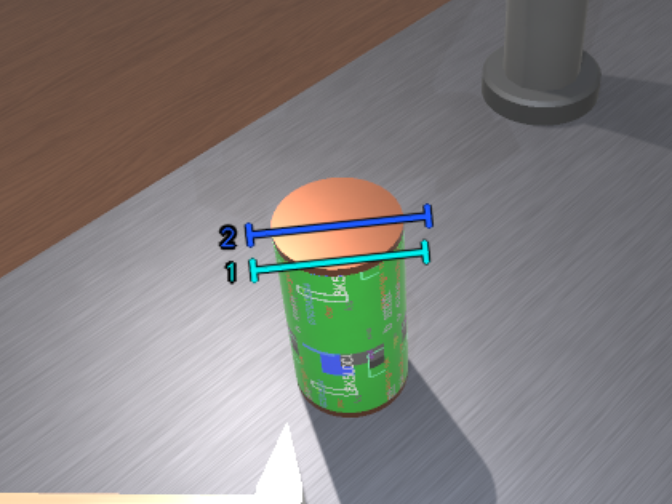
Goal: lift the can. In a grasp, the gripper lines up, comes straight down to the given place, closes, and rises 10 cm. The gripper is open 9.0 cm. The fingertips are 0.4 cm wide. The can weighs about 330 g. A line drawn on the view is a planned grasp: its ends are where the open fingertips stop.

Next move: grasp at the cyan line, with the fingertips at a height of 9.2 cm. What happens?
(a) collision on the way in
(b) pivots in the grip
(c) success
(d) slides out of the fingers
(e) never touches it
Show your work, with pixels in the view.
Open fingertips: (253, 270) and (425, 252)
Way in: clear.
The fingers overlap it by 3.0 cm from their tips.
Width at the pads: 6.5 cm
Once gripped, the pads press on it head-on.
Weight: about 330 g
Center of mass: (345, 302), 0.2 cm horizontally from the middle of where it's gripped
The pads can hold that.
Answer: c
